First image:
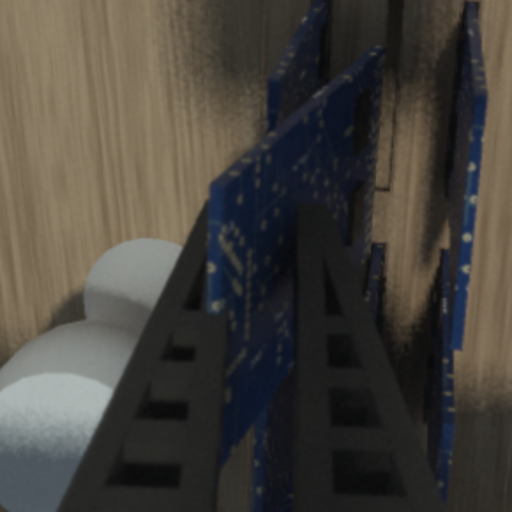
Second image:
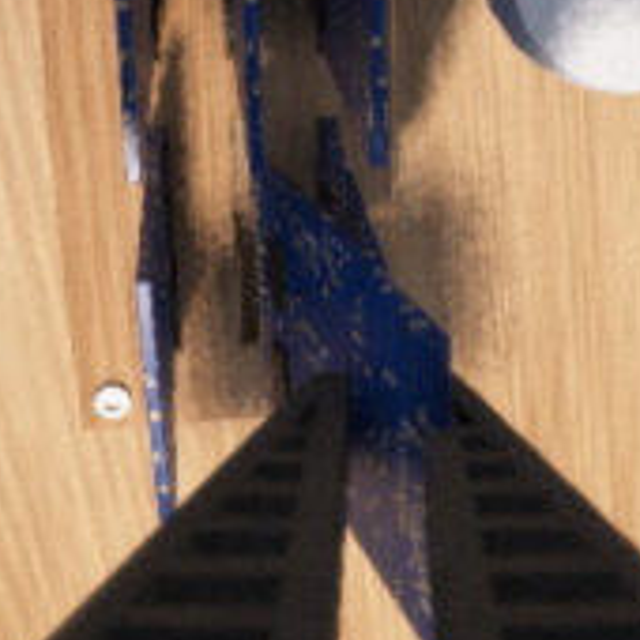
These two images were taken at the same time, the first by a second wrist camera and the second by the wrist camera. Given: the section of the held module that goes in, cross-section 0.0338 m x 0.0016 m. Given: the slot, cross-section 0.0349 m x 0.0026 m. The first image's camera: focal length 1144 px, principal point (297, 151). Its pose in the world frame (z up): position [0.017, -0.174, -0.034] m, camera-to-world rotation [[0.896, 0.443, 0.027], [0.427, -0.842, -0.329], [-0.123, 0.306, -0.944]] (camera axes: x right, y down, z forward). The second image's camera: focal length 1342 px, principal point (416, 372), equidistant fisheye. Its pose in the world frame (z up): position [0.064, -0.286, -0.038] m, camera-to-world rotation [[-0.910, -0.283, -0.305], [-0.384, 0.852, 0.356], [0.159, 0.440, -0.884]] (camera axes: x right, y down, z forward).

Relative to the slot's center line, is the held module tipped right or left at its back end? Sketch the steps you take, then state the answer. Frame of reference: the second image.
Tip at (262, 276)
50 mm back along its center line: (392, 446)
If it were straight, that would be at (291, 468)
The difference has a component of 103.3 px right
At about 10.16 px/mm, that's 103.3 / 10.16 = 10.2 mm
Its back end leans asin(10.2 / 50) = 12° that way, so its tip points left
Answer: right
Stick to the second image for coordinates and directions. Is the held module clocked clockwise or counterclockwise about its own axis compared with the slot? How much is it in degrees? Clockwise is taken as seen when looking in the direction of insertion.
0°
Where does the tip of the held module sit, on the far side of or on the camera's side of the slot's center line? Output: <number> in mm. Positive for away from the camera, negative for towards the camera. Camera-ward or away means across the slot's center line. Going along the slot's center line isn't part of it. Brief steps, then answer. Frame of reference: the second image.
The second image: tip at (262, 276), slot at (246, 235)
The first image: tip at (372, 152), slot at (389, 97)
Let g be the gap along the axis, d the offset away from the second image's camera, and s the offset to the right in the second image
s ≈ 1.5 mm
In the second image it looks 5.6 mm out along the axis: 0.35 g + 0.94 d - 0.01 s = 5.6
In the first image it looks 8.7 mm out along the axis: 0.27 g - 0.95 d + 0.17 s = 8.7
Solving: g = 22.6 mm, d = -2.5 mm
Answer: -2.5
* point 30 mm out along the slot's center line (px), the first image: (379, 151)
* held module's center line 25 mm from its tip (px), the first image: (323, 209)
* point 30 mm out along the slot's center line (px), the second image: (256, 317)
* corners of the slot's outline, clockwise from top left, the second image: (231, 122), (249, 121), (260, 342), (243, 343)
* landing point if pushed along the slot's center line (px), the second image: (254, 218)
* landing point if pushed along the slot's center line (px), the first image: (380, 111)
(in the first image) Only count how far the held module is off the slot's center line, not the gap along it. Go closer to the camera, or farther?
Closer.
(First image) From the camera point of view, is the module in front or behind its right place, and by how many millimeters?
Behind, 2.7 mm
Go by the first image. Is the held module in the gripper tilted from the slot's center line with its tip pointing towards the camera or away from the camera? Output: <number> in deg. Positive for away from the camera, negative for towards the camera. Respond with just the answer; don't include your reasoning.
-3
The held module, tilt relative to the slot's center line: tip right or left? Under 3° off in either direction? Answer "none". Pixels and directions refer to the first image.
right
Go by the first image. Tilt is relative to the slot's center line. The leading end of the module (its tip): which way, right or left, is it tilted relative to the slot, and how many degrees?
Right, 11°
